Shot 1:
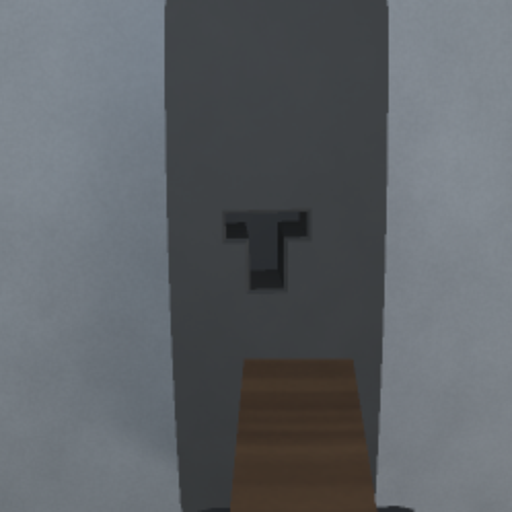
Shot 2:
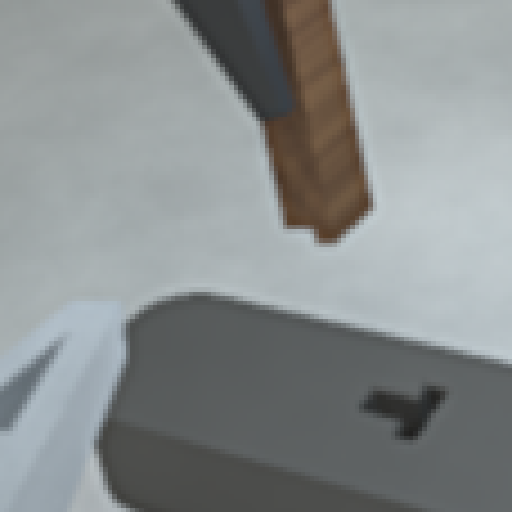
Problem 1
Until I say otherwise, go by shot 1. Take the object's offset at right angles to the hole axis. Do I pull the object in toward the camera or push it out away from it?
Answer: Pull it in toward the camera, 7.7 mm.
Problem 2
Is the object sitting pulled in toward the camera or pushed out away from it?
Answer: Pushed out away from the camera, 7.7 mm.
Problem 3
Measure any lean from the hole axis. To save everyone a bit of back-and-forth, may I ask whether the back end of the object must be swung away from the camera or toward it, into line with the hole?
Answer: Toward
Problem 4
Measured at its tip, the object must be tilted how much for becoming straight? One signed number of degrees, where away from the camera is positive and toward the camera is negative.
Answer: +4°
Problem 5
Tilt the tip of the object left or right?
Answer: Left
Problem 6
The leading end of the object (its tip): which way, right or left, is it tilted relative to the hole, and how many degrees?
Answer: Right, 8°
